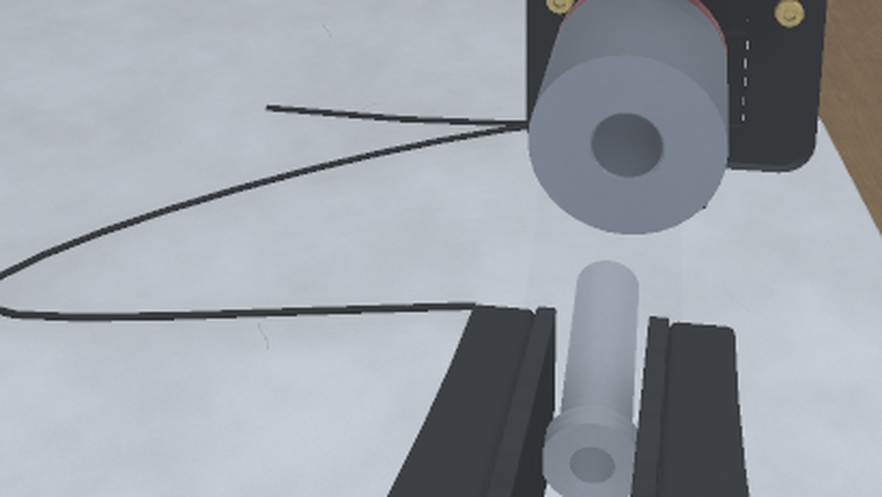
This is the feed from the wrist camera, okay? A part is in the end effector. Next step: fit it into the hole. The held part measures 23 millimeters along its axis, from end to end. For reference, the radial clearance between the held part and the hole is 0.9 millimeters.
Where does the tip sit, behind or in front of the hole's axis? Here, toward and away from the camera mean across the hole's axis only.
behind
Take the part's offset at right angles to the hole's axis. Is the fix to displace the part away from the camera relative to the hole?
No
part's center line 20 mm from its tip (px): [594, 438]
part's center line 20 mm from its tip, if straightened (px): [585, 432]
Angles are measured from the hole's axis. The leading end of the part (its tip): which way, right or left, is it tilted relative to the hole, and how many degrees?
Left, 2°
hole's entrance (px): [626, 147]
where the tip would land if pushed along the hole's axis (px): [624, 177]
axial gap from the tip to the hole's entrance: 0.0209 m
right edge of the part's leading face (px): [638, 292]
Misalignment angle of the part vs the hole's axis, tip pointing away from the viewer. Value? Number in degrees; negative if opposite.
-1
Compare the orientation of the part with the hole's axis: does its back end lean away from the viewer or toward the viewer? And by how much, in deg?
away, 1°
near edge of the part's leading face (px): [611, 260]
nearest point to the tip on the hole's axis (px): [610, 252]
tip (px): [607, 287]
